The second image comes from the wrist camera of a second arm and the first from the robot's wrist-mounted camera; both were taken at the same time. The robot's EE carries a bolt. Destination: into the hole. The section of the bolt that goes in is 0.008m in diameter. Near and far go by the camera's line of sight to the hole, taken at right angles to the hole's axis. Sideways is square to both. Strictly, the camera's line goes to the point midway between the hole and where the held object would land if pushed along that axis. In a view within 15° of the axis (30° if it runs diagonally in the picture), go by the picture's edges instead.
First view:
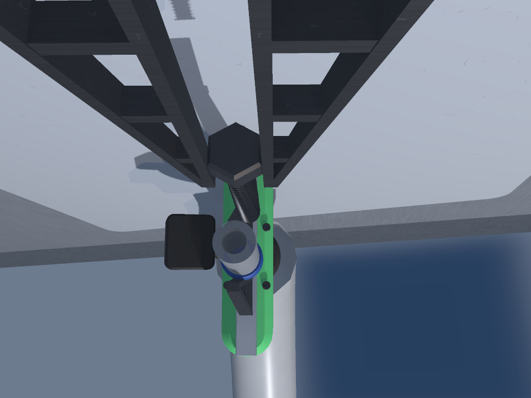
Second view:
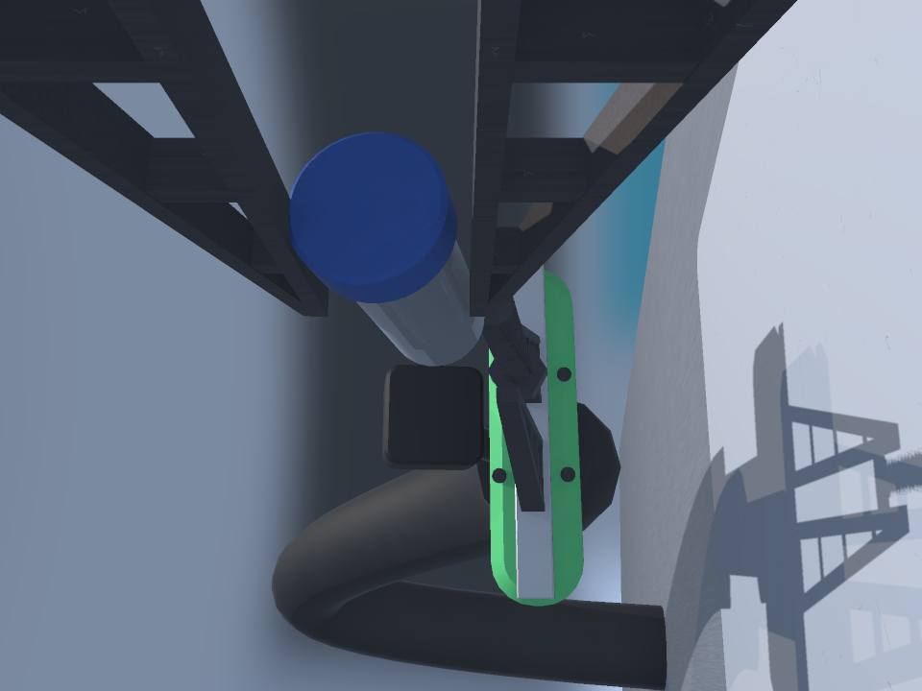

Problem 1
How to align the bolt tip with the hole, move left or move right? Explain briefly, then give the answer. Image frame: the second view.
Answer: Leading end at [492, 303], hole at [436, 319]
Gap along the axis ≈ 10.3 mm
Pushed straight in, it lands at [485, 283]
Its miss has a component of 59.5 px right
Scale that way ≈ 5.99 px/mm
Offset = 59.5 / 5.99 = 9.9 mm
Final answer: left
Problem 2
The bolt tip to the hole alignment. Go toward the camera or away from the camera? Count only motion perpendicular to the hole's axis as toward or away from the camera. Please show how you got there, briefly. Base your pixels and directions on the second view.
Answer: Leading end at [492, 303], hole at [436, 319]
Gap along the axis ≈ 10.3 mm
Pushed straight in, it lands at [485, 283]
Its miss has a component of 11.1 px away from the camera
Scale that way ≈ 5.59 px/mm
Offset = 11.1 / 5.59 = 2.0 mm
Final answer: toward
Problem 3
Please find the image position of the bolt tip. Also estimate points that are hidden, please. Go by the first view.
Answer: [249, 212]
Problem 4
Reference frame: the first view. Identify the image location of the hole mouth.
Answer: [234, 241]
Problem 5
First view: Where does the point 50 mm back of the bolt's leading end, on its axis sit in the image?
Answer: [236, 158]
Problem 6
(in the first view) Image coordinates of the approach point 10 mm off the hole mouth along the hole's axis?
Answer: [231, 236]
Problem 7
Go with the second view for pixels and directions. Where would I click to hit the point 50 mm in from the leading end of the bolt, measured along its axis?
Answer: [517, 370]
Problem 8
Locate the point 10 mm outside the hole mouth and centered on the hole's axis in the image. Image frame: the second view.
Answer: [447, 336]
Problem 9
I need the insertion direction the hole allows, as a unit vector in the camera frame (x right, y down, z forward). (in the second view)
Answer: [-0.16, -0.27, -0.95]
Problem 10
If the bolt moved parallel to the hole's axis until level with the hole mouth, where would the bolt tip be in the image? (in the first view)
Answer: [250, 219]
